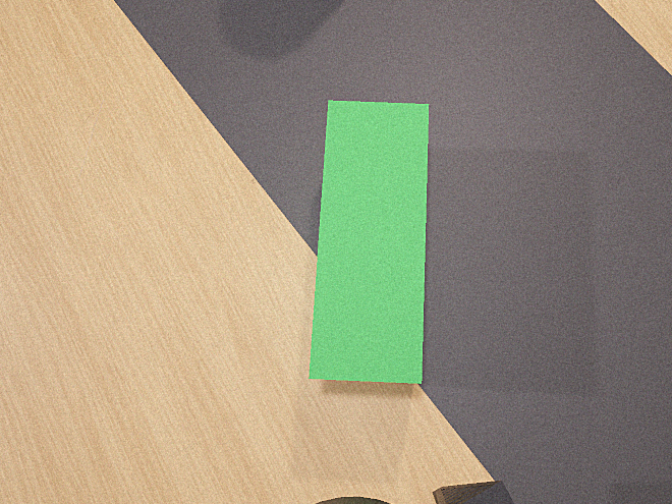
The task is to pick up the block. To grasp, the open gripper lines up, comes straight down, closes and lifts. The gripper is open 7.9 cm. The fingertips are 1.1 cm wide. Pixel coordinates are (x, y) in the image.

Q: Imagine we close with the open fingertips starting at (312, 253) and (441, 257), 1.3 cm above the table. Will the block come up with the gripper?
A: Yes
